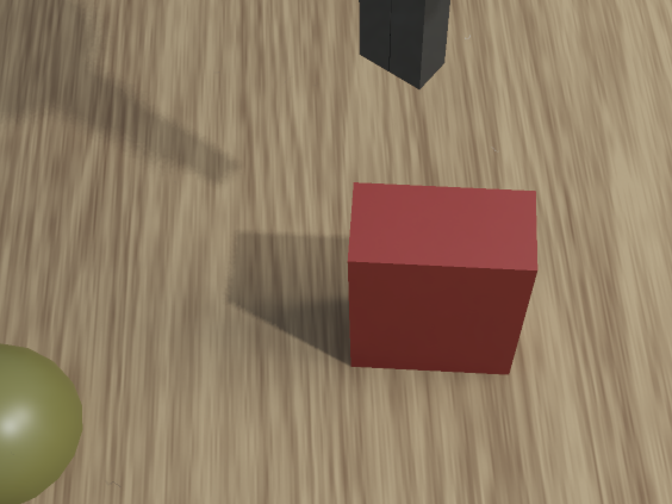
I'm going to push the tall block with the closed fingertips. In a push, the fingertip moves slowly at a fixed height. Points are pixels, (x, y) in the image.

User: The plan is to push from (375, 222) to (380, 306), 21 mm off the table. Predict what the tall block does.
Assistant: It slides, and turns counterclockwise by about 40° (seen from above).
